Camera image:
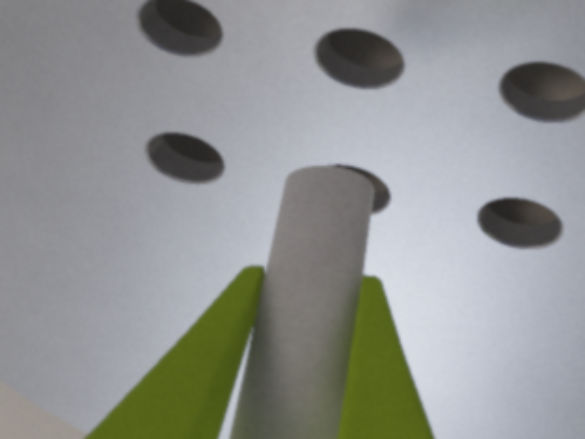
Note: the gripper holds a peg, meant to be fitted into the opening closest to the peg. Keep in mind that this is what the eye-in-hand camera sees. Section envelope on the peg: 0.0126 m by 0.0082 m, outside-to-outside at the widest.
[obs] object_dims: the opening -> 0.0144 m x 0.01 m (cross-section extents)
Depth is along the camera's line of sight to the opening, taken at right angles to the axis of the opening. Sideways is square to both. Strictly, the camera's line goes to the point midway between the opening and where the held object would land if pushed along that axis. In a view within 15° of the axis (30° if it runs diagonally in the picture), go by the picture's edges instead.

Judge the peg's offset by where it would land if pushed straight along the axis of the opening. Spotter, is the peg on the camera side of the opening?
No

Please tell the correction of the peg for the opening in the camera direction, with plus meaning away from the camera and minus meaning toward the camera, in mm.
-5 mm

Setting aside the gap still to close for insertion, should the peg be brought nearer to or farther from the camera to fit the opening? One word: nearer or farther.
nearer

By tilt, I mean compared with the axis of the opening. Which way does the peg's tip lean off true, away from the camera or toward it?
Toward

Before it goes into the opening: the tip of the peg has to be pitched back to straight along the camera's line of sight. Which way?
Away from the lens

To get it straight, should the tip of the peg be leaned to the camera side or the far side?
Lean it 6.5° to the far side.

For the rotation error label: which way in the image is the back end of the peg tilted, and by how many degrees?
Right, 11.6°

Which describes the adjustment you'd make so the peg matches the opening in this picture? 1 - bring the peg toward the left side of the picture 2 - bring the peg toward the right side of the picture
1

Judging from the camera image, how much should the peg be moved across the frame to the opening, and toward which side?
5 mm toward the left
